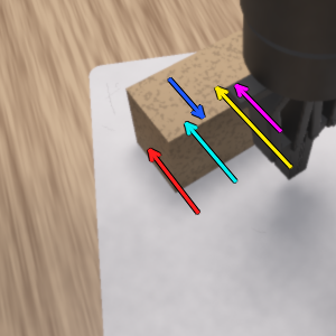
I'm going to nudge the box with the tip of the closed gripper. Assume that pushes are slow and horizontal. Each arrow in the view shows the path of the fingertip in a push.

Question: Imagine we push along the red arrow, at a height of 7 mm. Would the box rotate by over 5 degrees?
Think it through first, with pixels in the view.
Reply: The push goes from [197, 212] to [149, 150].
In the view, it goes mostly up.
The center of mass is at [208, 110]. Projected to the push's height, it's at [209, 129].
The push's line passes left of the center of mass.
Pushing up, left of the center of mass, turns it clockwise.
Answer: Yes
